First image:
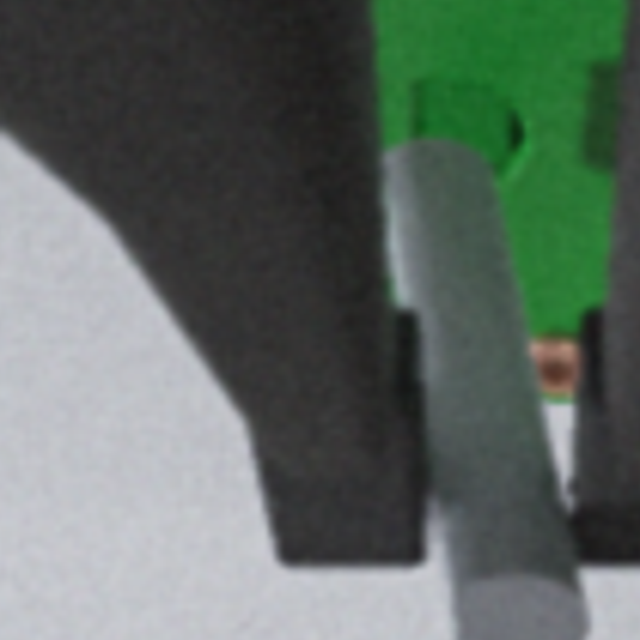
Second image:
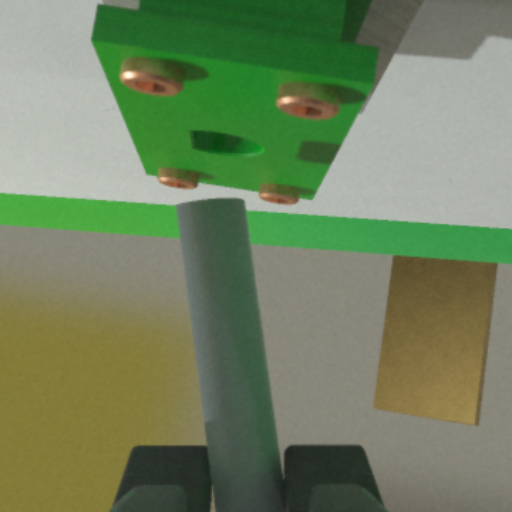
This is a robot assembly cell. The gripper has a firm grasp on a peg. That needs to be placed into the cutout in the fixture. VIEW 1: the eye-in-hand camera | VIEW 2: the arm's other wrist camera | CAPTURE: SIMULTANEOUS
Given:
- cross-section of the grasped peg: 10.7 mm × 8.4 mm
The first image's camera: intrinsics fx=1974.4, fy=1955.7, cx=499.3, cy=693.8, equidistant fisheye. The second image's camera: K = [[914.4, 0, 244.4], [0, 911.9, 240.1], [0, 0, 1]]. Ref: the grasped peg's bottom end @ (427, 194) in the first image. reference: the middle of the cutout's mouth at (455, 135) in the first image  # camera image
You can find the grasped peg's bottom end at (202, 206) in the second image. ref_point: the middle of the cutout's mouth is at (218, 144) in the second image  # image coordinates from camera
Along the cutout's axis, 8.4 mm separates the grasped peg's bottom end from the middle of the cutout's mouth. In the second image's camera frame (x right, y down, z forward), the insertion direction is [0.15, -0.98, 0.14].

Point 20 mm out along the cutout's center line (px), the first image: (407, 289)
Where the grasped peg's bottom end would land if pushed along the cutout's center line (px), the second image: (213, 143)

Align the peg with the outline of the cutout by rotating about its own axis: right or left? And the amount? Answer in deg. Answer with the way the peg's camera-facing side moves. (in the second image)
2° right

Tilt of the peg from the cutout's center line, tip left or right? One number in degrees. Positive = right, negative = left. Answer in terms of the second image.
-17

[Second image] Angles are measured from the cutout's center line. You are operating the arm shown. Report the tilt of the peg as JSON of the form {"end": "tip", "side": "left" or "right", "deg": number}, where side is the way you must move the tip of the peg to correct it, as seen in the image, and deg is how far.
{"end": "tip", "side": "right", "deg": 17}

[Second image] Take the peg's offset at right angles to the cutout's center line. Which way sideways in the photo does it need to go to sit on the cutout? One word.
right

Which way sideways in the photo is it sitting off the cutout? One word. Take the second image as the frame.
left
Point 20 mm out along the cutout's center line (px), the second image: (193, 298)
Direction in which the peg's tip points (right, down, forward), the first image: [-0.13, -0.78, 0.61]
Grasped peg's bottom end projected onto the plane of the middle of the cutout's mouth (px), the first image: (446, 134)
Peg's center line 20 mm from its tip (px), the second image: (223, 364)

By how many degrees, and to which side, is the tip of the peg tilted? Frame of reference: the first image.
16° to the left
